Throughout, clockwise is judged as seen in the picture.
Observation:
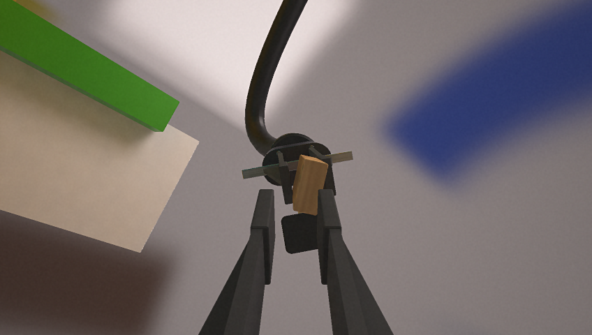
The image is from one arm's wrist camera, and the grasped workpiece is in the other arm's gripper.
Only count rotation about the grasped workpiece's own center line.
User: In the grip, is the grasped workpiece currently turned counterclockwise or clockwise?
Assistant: Clockwise
